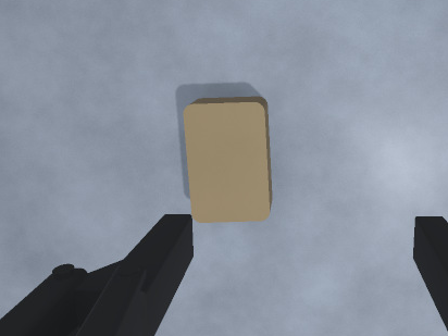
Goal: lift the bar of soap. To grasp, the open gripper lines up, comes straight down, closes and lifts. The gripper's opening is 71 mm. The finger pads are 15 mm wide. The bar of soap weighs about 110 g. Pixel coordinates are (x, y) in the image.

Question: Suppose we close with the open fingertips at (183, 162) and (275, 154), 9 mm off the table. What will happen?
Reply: It's held firmly, and lifts cleanly.
